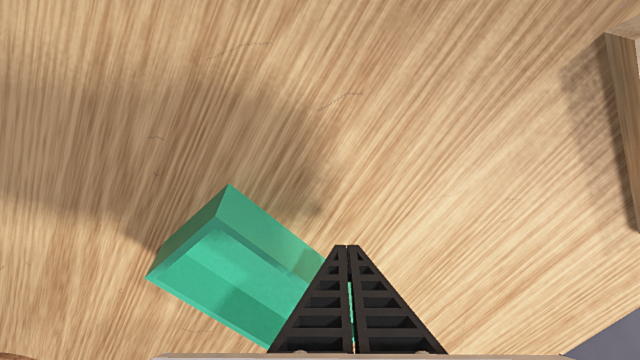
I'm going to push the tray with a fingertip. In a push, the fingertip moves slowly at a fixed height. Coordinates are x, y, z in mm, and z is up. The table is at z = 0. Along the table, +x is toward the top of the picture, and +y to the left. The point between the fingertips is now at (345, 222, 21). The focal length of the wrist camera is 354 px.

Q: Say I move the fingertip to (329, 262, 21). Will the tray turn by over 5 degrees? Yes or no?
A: Yes
